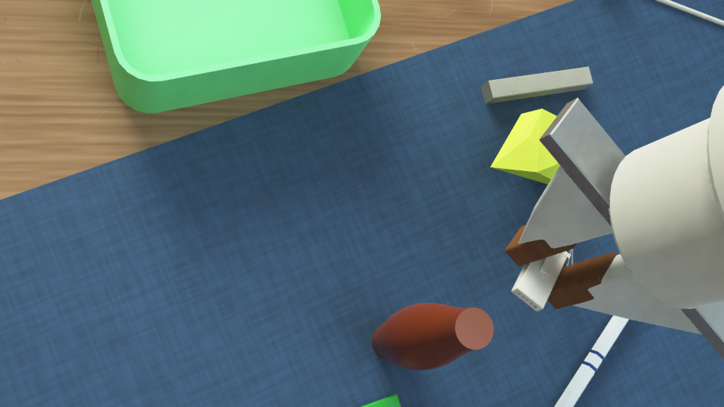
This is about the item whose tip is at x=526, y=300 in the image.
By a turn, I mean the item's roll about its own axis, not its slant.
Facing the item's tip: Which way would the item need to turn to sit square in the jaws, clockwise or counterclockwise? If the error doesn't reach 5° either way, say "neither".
clockwise
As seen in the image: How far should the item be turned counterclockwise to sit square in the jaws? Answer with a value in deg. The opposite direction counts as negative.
-8
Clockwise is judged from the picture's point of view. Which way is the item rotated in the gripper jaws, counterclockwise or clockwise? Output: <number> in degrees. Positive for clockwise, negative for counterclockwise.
-8
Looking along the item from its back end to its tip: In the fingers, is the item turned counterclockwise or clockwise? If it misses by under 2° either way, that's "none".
clockwise
